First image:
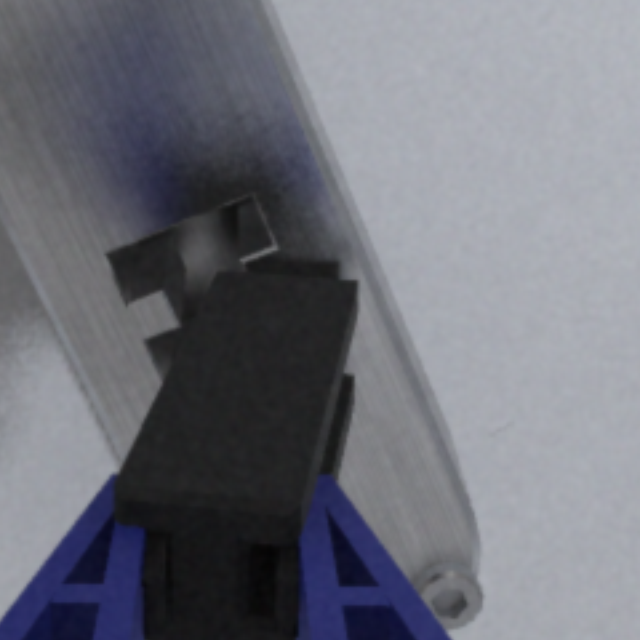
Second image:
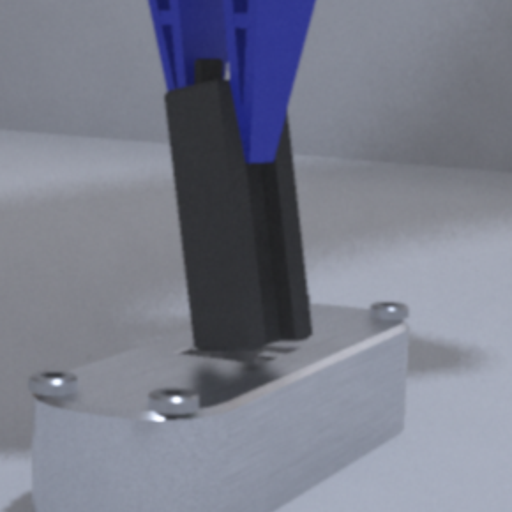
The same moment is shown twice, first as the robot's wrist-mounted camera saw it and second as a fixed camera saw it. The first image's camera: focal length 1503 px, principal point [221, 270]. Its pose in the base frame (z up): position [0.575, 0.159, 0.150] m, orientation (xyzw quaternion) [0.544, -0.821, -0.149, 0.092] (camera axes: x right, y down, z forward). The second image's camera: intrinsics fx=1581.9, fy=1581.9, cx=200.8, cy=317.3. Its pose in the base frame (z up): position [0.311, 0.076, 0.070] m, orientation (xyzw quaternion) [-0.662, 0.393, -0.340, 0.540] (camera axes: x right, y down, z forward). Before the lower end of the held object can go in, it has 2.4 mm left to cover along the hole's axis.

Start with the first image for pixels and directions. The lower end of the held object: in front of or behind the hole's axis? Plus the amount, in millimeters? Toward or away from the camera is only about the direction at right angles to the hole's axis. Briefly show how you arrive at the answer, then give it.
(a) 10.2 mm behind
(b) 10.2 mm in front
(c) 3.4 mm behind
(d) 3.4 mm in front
The first image: leading end at [287, 336], hole at [209, 294]
The second image: leading end at [253, 345], hole at [237, 350]
Let g be the gap along the axis, d the offset away from the first image's camera, and s the offset to the right in the first image
s ≈ 7.2 mm
In the first image it looks 3.5 mm out along the axis: 0.36 g + 0.93 d - 0.07 s = 3.5
In the second image it looks 0.8 mm out along the axis: 0.98 g - 0.14 d - 0.15 s = 0.8
Solving: g = 2.4 mm, d = 3.4 mm
Answer: c

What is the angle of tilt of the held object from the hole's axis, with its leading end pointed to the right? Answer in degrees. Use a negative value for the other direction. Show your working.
Leading end at [287, 336]
30 mm back along its center line: [229, 505]
If it were straight, that would be at [300, 494]
The difference has a component of 70.4 px to the left
At about 13.53 px/mm, that's 70.4 / 13.53 = 5.2 mm
Its rear end leans asin(5.2 / 30) = 10° that way, so its leading end points to the right
Answer: 10

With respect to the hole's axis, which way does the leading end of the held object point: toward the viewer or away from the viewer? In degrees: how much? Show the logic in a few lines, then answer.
Leading end at [287, 336]
30 mm back along its center line: [229, 505]
If it were straight, that would be at [300, 494]
The difference has a component of 13.9 px away from the viewer
At about 11.98 px/mm, that's 13.9 / 11.98 = 1.2 mm
Its rear end leans asin(1.2 / 30) = 2° that way, so its leading end points toward the viewer
Answer: toward, 2 degrees

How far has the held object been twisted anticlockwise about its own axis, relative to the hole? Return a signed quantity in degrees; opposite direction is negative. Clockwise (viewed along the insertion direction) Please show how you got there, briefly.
Across its leading end, its midline runs from [226, 331] to [349, 341]
Matched to the hole, that would run from [231, 354] to [345, 318]
So it's rolled about 24° clockwise
Answer: -24

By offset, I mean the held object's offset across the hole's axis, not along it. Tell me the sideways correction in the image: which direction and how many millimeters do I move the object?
Left, 7.2 mm

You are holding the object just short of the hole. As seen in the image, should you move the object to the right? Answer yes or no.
No

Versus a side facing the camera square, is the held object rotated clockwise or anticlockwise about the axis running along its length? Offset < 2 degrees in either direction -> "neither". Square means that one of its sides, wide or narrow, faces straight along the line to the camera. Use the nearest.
anticlockwise
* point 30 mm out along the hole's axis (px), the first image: [202, 440]
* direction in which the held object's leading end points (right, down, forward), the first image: [0.18, -0.38, 0.91]
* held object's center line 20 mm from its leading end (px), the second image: [238, 214]
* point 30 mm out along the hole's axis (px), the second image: [243, 158]
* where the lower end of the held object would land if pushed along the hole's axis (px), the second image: [253, 360]
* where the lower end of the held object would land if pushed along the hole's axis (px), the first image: [286, 326]

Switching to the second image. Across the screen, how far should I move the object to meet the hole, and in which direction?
2.4 mm to the left

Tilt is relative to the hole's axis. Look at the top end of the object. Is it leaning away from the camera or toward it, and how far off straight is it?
Away from the camera, 6 degrees

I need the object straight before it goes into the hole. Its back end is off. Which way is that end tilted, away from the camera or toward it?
Away from the camera.
